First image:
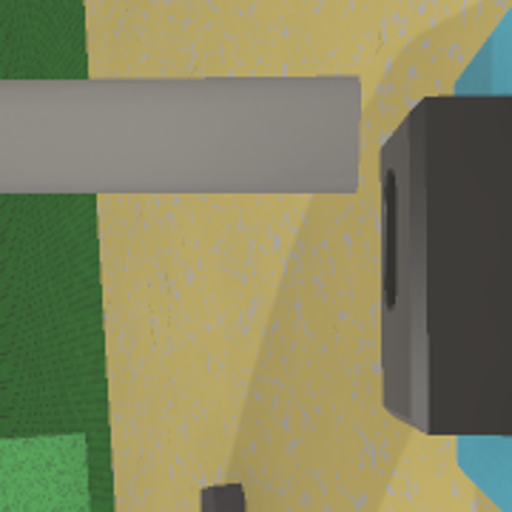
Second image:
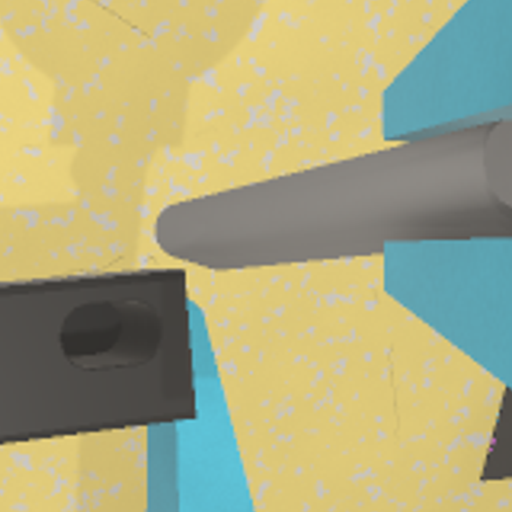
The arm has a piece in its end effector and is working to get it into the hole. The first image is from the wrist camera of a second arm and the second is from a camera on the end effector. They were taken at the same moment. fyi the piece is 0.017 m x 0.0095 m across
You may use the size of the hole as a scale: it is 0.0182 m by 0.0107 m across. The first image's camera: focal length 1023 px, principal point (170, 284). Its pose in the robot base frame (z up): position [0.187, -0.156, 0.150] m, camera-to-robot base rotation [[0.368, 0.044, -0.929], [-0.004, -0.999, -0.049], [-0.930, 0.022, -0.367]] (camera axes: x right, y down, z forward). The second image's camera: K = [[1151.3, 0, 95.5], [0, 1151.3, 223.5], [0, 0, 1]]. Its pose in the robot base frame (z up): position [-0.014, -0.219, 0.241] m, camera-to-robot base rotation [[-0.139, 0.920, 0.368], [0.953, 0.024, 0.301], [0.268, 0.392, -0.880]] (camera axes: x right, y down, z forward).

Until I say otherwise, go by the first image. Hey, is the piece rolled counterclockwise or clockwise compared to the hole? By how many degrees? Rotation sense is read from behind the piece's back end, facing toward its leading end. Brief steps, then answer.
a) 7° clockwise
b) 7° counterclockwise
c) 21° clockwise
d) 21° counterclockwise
Across its leading end, its midline runs from (355, 191) to (359, 76)
Matched to the hole, that would run from (357, 192) to (357, 77)
So it's rolled about 21° clockwise
Answer: c
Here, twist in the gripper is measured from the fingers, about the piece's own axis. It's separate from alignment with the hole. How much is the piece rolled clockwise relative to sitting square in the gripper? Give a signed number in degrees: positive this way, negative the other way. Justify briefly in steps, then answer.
Across its leading end, its midline runs from (355, 191) to (359, 76)
Square in the fingers, that would run from (356, 193) to (358, 76)
So it's rolled about 16° clockwise
Answer: +16
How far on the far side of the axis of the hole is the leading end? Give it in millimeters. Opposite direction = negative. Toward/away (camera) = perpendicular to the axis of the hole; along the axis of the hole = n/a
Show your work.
The first image: leading end at (357, 135), hole at (390, 239)
The second image: leading end at (199, 236), hole at (112, 334)
Let g be the gap along the axis, d the offset away from the first image's camera, and s the offset downward in the first image
s ≈ -14.2 mm
In the first image it looks 4.7 mm out along the axis: 0.99 g + 0.15 d + 0.01 s = 4.7
In the second image it looks -19.2 mm across the axis (down is positive): -0.99 d + 0.12 s = -19.2
Solving: g = 2.2 mm, d = 17.7 mm
Answer: +17.7
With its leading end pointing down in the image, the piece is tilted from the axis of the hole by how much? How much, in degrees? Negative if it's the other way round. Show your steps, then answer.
Leading end at (357, 135)
50 mm back along its center line: (18, 137)
If it were straight, that would be at (15, 138)
The difference has a component of 1.9 px up in the image
At about 6.8 px/mm, that's 1.9 / 6.8 = 0.3 mm
Its back end leans asin(0.3 / 50) = 0° that way
Answer: 0
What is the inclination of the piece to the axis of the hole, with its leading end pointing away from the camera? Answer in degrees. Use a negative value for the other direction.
-3
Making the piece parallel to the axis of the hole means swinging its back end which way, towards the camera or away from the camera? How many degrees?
3° towards
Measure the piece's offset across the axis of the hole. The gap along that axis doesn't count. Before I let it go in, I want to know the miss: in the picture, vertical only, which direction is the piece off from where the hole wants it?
Up
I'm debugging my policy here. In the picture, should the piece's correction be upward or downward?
Downward
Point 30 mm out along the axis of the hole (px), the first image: (157, 240)
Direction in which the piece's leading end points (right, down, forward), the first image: [0.99, 0.01, -0.11]
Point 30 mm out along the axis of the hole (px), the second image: (177, 345)
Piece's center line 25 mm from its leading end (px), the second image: (264, 225)
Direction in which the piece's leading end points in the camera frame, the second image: [-0.31, 0.08, 0.95]
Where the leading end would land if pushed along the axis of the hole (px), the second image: (194, 237)
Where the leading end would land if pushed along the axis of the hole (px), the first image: (373, 135)
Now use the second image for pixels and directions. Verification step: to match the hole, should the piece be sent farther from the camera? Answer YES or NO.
NO
